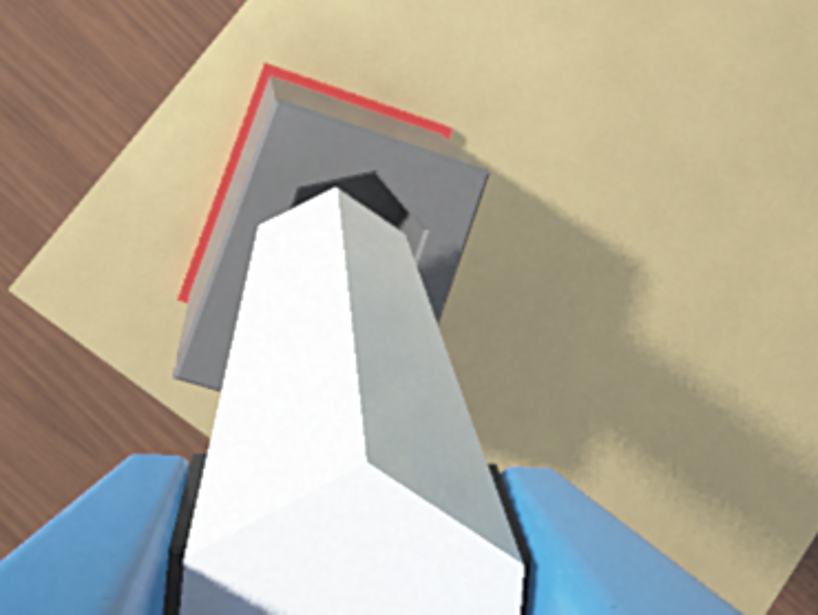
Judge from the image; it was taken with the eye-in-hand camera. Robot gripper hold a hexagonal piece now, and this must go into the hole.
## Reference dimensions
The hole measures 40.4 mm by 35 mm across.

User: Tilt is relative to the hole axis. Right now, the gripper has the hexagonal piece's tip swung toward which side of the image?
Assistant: Right
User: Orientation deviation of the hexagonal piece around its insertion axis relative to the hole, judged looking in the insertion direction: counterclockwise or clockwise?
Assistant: counterclockwise
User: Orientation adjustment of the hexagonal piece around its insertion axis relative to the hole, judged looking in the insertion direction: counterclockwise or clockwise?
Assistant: clockwise
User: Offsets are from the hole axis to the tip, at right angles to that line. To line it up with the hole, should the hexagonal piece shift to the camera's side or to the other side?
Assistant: the other side
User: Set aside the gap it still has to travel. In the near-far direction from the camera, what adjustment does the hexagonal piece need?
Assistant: Move it farther from the camera.
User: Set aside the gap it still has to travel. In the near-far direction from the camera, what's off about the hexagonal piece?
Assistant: It's too near the camera.
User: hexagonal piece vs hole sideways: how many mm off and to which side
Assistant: 7 mm, left
